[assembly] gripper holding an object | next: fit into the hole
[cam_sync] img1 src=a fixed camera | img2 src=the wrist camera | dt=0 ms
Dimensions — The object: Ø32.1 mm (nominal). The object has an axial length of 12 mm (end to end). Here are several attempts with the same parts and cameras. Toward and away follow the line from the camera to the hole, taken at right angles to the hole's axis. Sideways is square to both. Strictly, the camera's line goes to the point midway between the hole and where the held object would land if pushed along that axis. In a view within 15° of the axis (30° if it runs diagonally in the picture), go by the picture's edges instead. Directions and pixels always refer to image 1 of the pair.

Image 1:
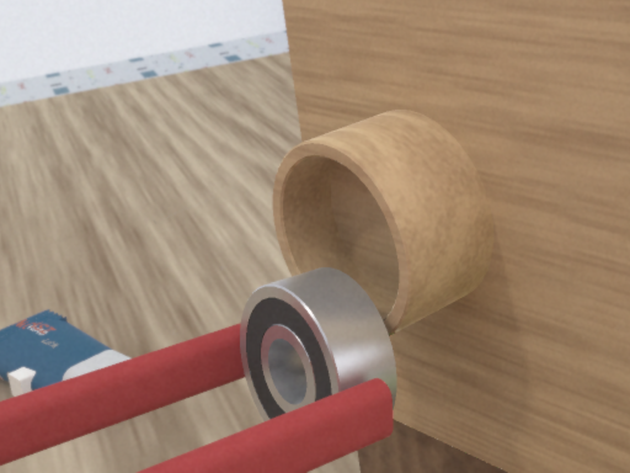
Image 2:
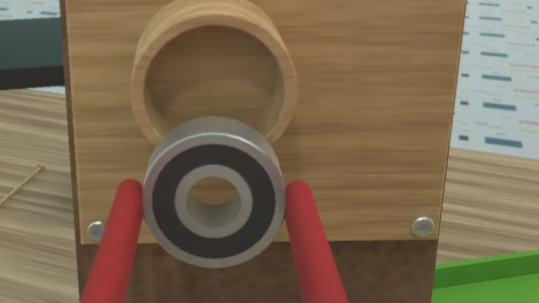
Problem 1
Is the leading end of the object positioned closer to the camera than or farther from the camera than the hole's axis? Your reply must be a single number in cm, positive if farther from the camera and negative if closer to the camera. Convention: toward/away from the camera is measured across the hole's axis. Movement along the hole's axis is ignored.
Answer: 1.1
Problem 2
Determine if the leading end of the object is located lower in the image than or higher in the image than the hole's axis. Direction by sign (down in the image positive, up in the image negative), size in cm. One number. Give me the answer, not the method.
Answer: 1.8
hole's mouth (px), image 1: (336, 242)
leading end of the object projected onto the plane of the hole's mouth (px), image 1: (350, 347)

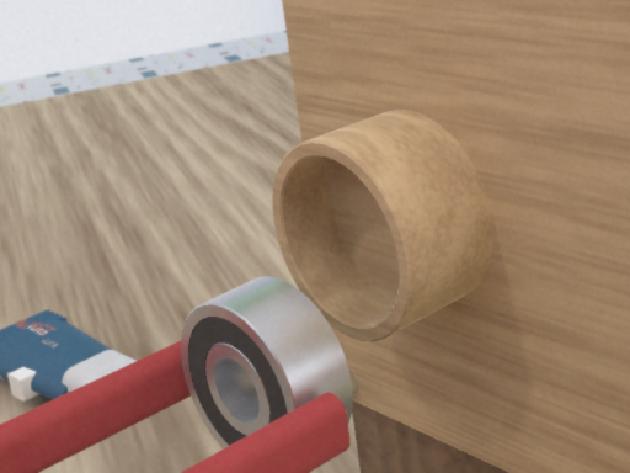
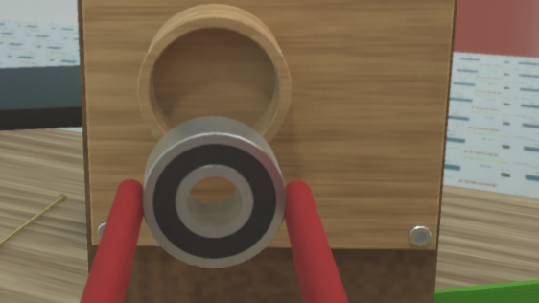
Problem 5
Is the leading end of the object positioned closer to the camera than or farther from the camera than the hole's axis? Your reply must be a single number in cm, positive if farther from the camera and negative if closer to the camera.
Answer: 0.9
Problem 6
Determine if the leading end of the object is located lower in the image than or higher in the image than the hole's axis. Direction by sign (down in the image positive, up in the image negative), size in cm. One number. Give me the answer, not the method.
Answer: 1.6
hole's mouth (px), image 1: (336, 242)
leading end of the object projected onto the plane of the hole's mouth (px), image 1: (347, 331)

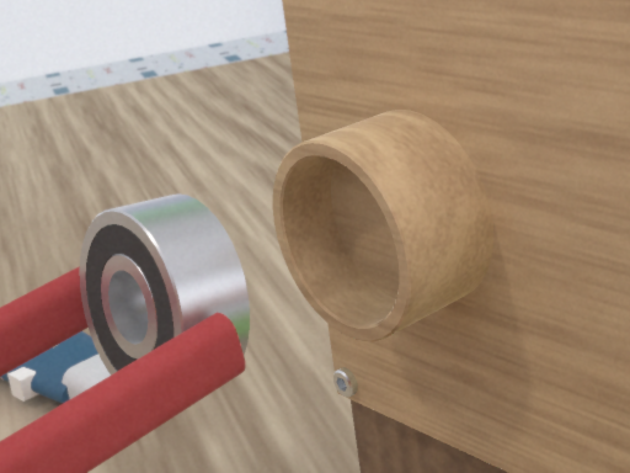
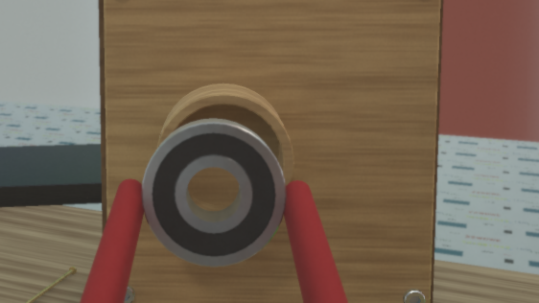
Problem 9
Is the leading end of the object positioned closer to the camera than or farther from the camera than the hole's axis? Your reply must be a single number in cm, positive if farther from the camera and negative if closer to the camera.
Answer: 0.2
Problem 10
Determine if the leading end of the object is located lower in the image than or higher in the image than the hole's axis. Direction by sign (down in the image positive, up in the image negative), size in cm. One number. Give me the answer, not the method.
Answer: -0.3
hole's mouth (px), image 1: (336, 242)
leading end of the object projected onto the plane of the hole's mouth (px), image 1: (324, 230)
